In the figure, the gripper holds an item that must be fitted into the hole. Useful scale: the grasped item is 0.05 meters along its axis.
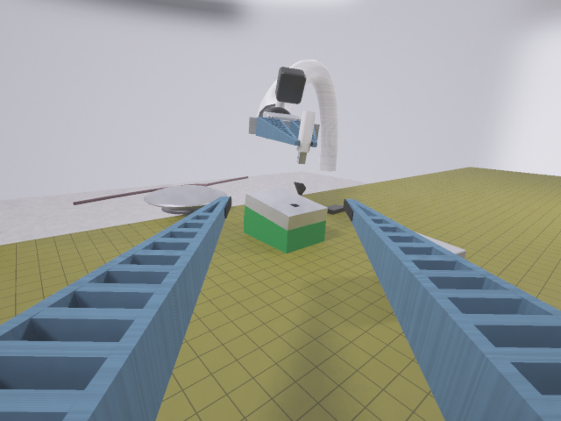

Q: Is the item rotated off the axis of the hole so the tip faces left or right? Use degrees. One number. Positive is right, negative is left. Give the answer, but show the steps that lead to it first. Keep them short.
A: Tip at [300, 163]
30 mm back along its center line: [305, 132]
If it were straight, that would be at [305, 132]
The difference has a component of 0.6 px right
At about 1.04 px/mm, that's 0.6 / 1.04 = 0.6 mm
Its rear end leans asin(0.6 / 30) = 1° that way, so its tip points left
So: -1
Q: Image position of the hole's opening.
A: [295, 205]
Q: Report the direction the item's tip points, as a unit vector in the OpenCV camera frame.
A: [-0.13, 0.94, 0.32]
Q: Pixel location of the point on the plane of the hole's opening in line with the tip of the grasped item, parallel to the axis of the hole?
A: [295, 205]
